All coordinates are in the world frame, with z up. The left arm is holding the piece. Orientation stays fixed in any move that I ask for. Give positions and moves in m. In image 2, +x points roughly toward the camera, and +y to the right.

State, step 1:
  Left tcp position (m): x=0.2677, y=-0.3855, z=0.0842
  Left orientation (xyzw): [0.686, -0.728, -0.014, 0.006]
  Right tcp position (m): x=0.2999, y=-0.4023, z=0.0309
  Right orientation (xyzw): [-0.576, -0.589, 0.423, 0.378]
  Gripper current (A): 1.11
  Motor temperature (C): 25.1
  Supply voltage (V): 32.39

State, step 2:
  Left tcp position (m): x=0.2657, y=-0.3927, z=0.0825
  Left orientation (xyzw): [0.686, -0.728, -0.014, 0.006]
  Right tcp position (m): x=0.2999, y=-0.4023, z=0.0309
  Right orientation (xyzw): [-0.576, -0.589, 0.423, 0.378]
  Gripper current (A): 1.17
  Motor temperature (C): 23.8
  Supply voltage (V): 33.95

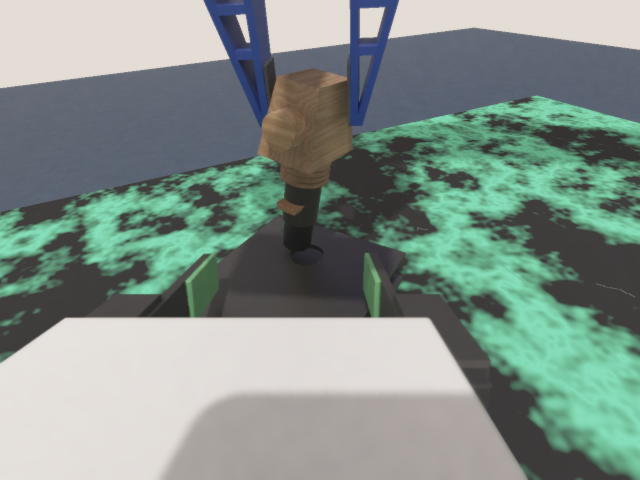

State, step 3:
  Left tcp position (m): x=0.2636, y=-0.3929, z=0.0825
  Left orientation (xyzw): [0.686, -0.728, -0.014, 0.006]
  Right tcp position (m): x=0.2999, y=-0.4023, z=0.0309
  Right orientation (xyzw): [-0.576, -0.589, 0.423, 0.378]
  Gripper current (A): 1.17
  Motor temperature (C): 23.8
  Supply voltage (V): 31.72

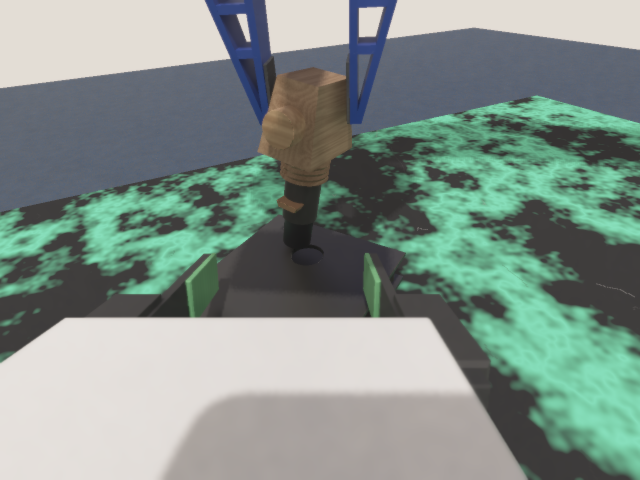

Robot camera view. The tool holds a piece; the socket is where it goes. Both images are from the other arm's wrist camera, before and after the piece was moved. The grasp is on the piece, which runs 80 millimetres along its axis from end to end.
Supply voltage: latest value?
31.72 V
